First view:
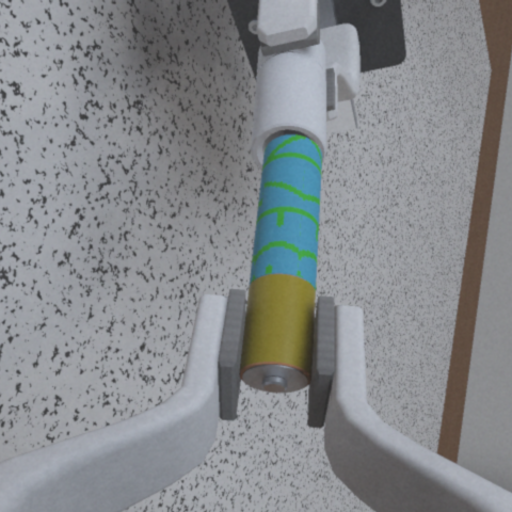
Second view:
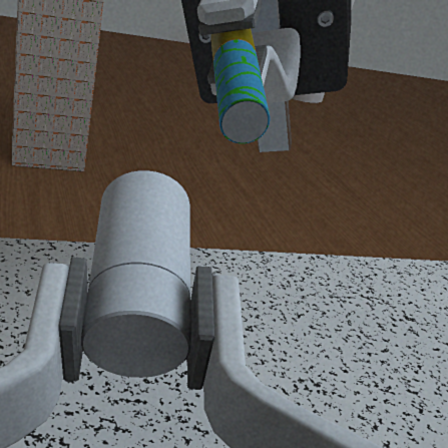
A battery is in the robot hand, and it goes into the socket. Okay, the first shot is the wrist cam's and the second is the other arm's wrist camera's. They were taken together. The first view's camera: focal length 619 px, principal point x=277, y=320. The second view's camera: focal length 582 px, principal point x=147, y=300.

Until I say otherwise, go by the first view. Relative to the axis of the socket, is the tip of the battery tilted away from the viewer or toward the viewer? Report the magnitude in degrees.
1° toward

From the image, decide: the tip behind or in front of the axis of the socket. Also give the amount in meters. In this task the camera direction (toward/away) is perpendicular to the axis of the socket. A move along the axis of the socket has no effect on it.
0.021 m in front

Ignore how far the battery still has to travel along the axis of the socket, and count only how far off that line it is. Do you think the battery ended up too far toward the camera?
Yes

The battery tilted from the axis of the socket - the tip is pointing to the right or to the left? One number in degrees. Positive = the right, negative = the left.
2

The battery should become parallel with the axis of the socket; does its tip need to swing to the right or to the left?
left
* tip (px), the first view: x=293, y=155
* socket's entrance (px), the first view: x=288, y=153
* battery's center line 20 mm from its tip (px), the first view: x=285, y=245
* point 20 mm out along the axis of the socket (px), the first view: x=285, y=223
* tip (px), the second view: x=244, y=122
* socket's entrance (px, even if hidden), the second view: x=145, y=206
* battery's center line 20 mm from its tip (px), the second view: x=237, y=78
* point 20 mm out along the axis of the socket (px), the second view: x=149, y=146
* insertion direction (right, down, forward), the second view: [-0.04, 0.75, -0.66]
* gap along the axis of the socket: 0.021 m
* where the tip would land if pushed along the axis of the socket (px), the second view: x=252, y=186
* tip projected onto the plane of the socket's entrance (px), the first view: x=295, y=76

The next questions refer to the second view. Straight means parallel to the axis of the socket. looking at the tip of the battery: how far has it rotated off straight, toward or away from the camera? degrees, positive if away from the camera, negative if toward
-2°

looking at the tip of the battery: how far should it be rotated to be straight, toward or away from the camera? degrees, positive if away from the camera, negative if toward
+2°
